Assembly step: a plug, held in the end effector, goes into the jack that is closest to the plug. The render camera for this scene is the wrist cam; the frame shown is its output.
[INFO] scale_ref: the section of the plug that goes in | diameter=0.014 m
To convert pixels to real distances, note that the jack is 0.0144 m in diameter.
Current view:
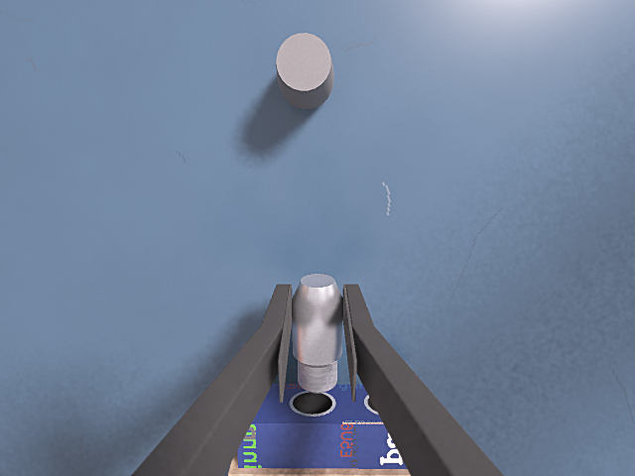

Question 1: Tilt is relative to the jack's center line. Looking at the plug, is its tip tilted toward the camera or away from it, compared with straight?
away
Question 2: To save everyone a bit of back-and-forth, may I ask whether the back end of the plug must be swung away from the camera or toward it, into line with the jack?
Away
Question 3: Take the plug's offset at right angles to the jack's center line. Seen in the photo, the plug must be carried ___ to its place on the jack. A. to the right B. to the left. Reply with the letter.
B
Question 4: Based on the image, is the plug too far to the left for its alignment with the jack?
No
